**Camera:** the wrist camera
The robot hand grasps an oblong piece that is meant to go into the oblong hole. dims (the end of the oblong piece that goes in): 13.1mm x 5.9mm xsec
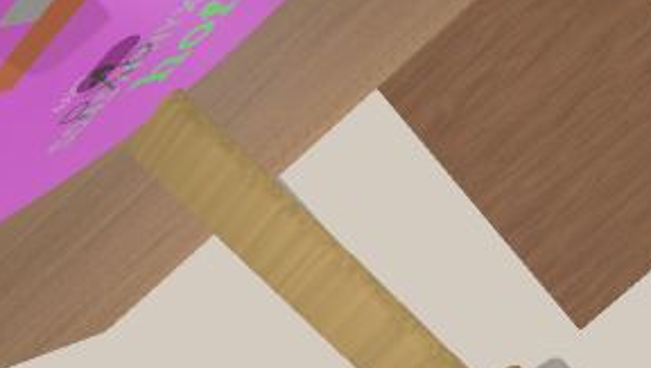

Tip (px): [155, 121]
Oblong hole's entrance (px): [108, 64]
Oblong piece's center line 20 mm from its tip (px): [259, 221]
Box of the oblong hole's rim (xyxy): [76, 34, 140, 93]
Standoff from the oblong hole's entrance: 9.7 mm
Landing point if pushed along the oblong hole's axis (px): [108, 64]
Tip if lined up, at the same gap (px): [155, 121]
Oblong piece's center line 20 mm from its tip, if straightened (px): [247, 233]
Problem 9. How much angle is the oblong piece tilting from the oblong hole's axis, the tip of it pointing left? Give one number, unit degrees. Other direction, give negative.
7
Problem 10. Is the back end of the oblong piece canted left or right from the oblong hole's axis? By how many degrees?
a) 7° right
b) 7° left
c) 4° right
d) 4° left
a
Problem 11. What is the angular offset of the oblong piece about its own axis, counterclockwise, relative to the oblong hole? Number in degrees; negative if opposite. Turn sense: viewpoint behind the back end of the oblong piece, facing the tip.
-5
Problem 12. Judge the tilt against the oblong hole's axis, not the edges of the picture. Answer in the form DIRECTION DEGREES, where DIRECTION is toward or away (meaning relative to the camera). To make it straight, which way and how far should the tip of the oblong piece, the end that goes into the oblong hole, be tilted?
toward 5
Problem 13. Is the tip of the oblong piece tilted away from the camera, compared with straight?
Yes
